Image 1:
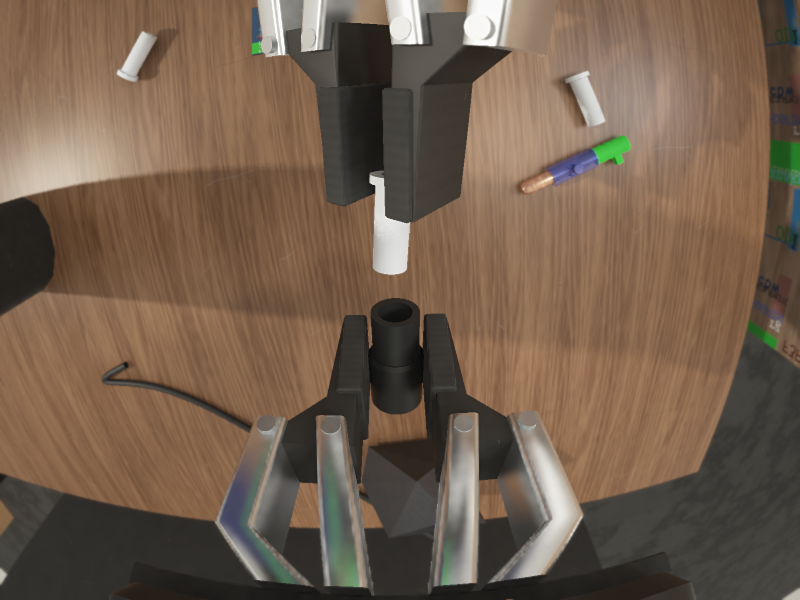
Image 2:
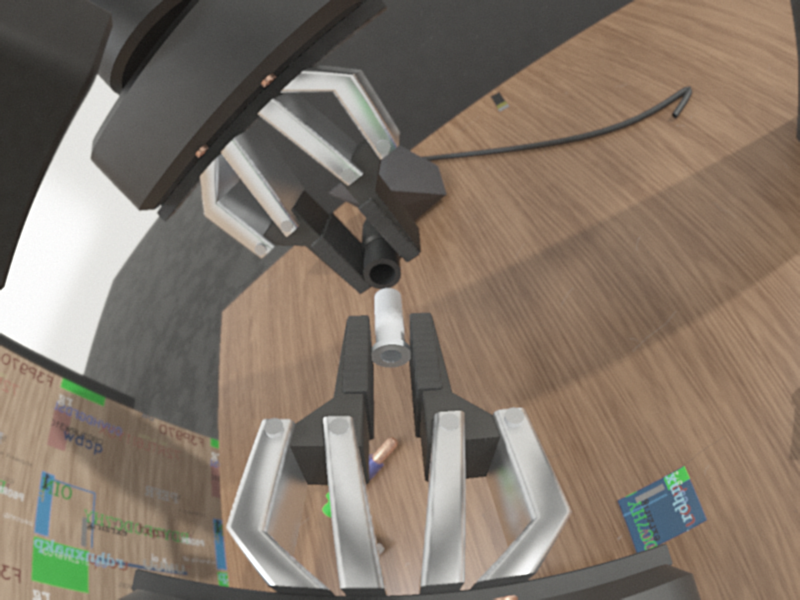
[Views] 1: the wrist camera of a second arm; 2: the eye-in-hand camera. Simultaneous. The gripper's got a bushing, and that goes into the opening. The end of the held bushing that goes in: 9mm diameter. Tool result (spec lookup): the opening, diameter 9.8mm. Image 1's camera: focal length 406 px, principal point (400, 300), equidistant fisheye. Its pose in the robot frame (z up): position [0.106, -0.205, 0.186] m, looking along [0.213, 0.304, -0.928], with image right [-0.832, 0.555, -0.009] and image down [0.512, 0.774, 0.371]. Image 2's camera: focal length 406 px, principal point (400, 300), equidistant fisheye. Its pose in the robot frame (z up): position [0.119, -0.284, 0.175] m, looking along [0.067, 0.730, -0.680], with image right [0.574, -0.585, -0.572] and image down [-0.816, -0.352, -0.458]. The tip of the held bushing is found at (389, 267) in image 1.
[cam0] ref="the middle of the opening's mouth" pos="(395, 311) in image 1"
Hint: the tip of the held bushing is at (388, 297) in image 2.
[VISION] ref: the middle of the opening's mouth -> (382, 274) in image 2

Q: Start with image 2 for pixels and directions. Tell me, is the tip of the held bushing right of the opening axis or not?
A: yes

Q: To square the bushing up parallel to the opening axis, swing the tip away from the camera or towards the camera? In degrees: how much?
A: away, 7°

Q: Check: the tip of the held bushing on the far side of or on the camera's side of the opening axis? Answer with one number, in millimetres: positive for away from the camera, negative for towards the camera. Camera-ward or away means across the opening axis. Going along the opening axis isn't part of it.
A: 0.2

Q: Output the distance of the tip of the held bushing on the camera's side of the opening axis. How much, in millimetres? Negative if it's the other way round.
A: -0.2

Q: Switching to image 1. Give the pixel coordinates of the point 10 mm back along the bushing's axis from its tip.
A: (391, 231)

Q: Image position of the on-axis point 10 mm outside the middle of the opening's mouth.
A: (394, 281)

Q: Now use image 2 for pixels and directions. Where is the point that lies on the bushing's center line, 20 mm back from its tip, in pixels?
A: (390, 344)

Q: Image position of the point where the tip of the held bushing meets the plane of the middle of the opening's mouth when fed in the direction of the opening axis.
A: (387, 274)

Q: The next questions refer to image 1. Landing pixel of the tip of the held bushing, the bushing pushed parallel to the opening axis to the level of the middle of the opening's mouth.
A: (390, 309)

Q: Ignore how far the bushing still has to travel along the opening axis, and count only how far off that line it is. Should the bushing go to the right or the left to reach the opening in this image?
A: The right

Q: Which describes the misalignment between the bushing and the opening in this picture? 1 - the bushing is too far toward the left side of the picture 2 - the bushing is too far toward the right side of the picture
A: 1
